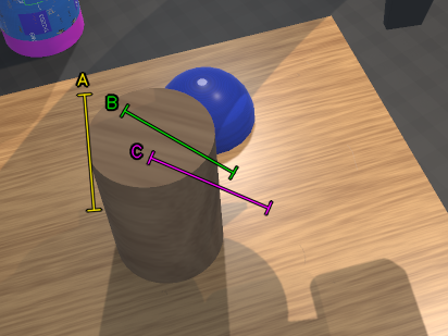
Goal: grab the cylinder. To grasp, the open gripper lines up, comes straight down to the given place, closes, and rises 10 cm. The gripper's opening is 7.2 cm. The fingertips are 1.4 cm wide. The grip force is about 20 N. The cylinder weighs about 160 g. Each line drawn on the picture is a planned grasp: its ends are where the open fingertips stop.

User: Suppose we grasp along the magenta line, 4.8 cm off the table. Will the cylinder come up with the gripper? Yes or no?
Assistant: No
